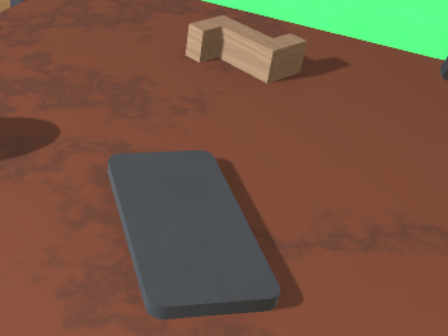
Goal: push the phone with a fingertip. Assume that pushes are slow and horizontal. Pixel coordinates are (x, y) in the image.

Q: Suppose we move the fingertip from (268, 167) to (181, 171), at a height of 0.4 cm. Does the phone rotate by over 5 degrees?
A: Yes.

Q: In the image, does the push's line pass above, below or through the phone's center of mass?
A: Above it

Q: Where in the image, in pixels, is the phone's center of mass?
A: (183, 223)

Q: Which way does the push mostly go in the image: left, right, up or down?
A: left
